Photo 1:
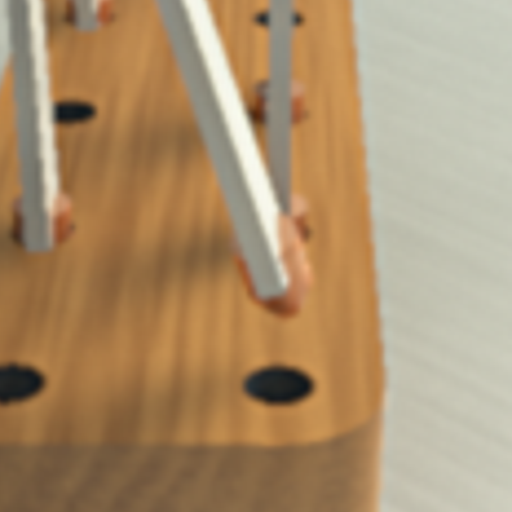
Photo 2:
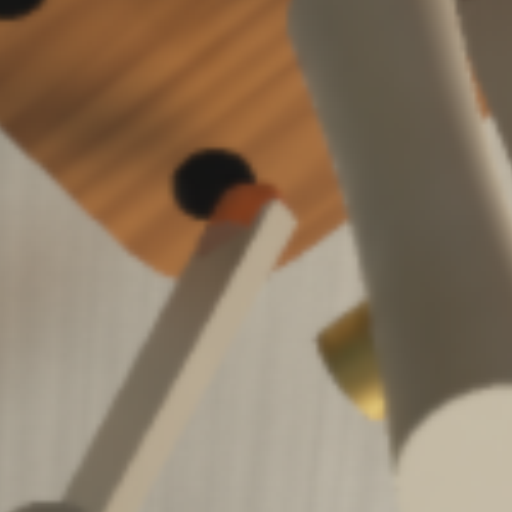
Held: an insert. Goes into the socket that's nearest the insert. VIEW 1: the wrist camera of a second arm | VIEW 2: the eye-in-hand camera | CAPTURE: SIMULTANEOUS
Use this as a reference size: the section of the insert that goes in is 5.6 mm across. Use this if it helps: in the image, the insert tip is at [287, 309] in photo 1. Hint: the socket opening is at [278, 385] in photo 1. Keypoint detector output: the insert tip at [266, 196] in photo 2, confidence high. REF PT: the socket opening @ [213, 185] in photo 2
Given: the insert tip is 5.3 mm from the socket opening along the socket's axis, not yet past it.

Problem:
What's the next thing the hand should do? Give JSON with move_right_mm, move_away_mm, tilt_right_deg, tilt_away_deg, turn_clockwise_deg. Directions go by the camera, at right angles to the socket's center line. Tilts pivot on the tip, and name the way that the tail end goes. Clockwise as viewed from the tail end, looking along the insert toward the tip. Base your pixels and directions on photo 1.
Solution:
{"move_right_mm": -0.7, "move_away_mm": -3.9, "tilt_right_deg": 14, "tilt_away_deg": 15, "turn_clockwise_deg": 0}
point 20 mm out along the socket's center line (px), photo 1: [280, 178]
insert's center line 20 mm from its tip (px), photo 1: [228, 138]
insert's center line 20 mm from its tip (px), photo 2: [191, 335]
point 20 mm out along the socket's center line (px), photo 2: [237, 330]
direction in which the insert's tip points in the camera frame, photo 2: [0.36, -0.45, 0.82]
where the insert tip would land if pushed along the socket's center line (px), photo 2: [259, 161]
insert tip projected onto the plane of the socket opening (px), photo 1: [287, 360]
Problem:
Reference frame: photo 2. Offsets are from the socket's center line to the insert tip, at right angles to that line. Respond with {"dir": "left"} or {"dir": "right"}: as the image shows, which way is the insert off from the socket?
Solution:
{"dir": "right"}
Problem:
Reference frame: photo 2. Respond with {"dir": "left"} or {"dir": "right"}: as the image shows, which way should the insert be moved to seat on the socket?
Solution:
{"dir": "left"}
